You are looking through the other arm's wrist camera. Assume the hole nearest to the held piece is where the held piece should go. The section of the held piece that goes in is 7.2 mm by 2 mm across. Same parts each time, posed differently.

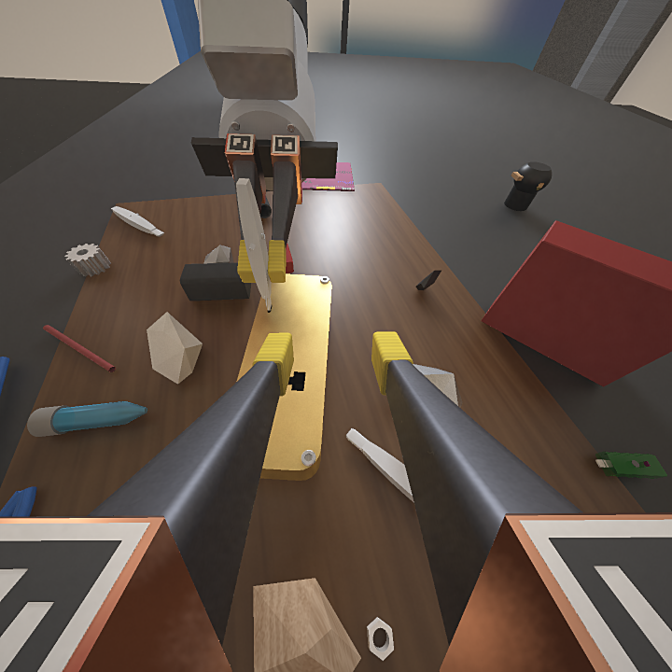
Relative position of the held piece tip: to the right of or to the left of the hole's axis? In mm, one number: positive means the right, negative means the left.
0.0

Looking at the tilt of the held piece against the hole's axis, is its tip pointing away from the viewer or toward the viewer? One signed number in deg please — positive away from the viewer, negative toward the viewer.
0

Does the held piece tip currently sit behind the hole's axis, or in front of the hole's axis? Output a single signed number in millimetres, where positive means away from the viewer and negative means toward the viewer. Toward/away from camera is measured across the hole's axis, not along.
0.0
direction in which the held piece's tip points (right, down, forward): [-0.04, 0.59, 0.81]

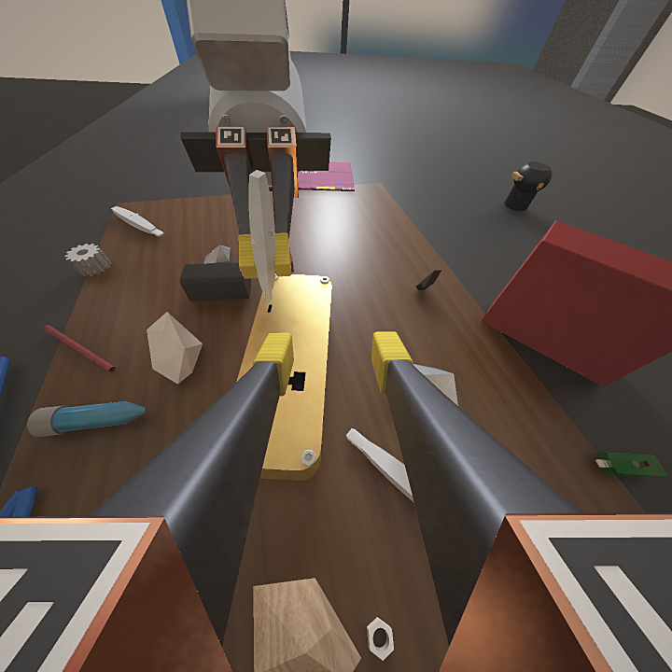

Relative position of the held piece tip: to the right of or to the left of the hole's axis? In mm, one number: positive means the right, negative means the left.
0.5

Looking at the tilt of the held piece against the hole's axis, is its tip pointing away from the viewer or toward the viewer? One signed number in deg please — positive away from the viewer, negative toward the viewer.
3

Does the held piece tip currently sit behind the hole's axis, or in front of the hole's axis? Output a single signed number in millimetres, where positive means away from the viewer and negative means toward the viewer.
1.6
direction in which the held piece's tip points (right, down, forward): [-0.13, 0.56, 0.82]

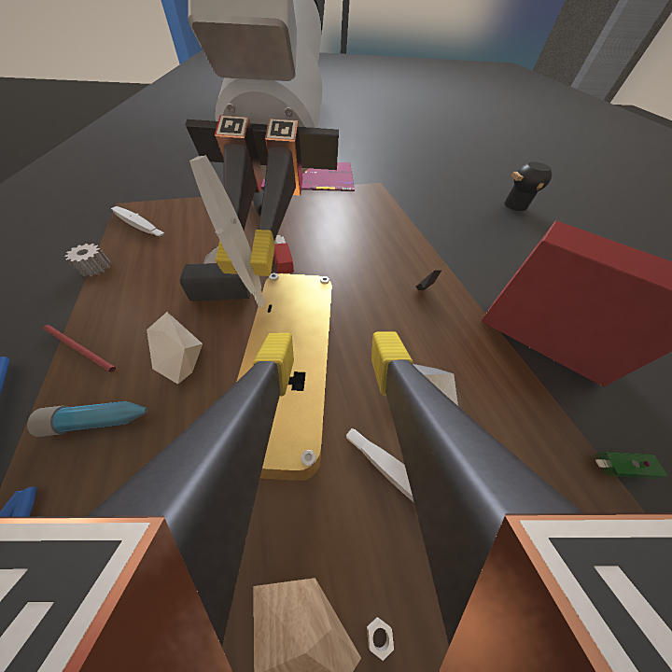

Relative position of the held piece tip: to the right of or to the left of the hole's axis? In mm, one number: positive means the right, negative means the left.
-4.0

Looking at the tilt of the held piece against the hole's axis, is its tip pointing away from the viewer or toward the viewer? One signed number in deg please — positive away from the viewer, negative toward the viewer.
-9

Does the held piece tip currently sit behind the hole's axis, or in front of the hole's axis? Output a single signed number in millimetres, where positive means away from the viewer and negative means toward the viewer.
-5.7
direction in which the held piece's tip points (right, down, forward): [0.15, 0.66, 0.74]

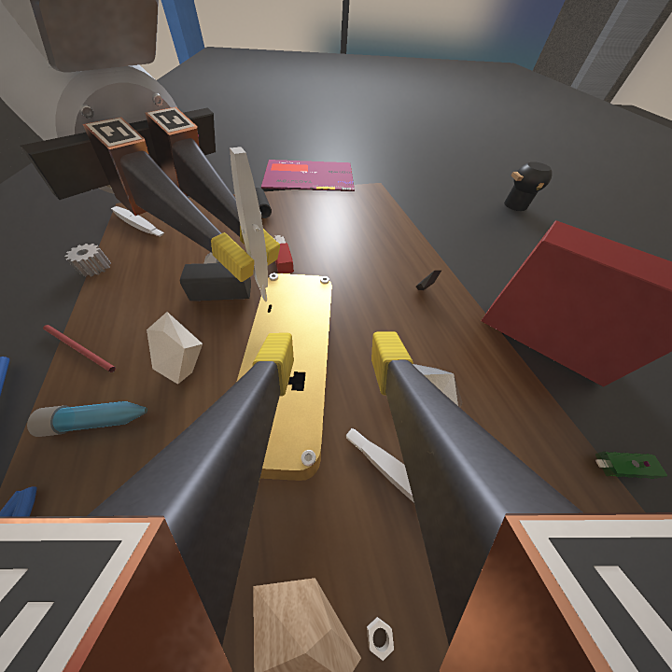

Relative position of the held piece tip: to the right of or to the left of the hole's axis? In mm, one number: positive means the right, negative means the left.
-1.9

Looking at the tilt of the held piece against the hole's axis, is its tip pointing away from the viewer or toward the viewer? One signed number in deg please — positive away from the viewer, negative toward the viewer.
1

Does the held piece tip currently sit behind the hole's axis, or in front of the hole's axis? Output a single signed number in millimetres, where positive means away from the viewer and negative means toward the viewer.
-5.0
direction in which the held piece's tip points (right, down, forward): [-0.07, 0.59, 0.81]

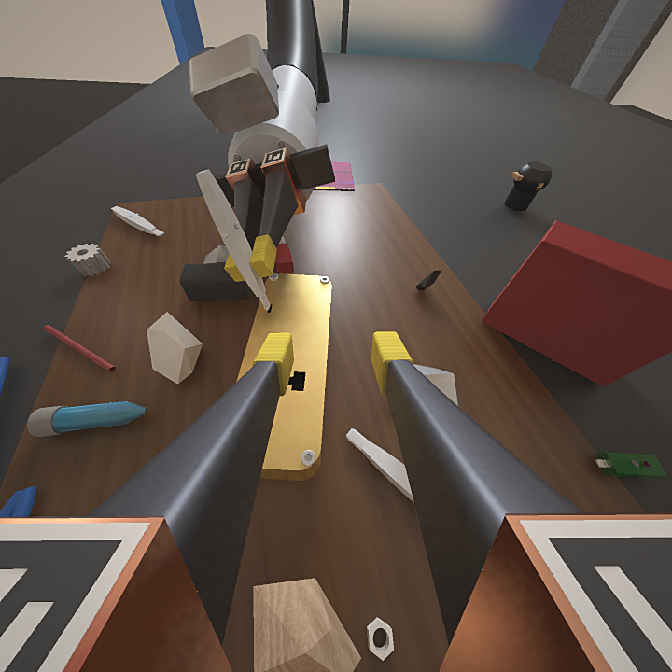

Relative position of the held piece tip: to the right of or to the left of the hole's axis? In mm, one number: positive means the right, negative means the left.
-0.9

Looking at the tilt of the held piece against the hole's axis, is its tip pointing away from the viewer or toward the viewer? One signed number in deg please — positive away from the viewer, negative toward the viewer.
-16

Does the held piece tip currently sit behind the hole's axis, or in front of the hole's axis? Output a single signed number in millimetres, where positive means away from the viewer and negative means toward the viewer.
-2.7
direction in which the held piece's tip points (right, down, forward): [0.23, 0.72, 0.65]

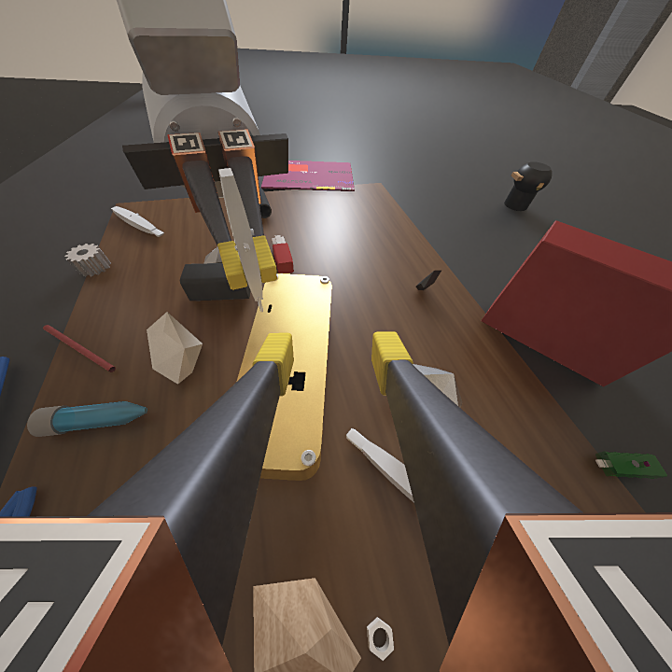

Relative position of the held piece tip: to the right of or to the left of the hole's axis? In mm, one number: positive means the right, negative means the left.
-5.3

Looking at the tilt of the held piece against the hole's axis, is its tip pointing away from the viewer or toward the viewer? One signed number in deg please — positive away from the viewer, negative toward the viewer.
4

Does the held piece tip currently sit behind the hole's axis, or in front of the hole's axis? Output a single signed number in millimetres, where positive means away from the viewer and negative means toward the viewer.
-9.2
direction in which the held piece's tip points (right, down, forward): [-0.06, 0.54, 0.84]

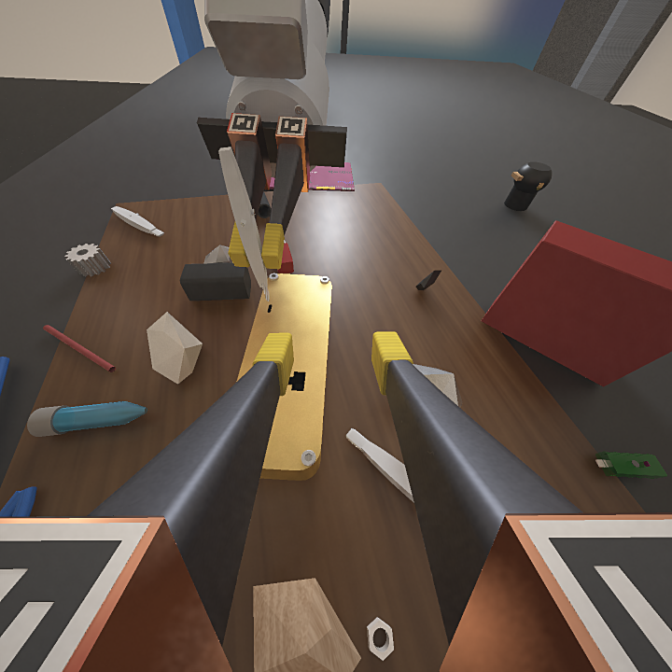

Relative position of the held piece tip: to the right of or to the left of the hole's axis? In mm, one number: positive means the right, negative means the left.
0.4

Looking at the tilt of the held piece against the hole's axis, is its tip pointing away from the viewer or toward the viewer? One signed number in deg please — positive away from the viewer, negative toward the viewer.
-8

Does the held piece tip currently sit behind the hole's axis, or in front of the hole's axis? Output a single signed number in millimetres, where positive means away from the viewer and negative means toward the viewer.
-2.4
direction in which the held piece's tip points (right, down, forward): [0.06, 0.68, 0.73]
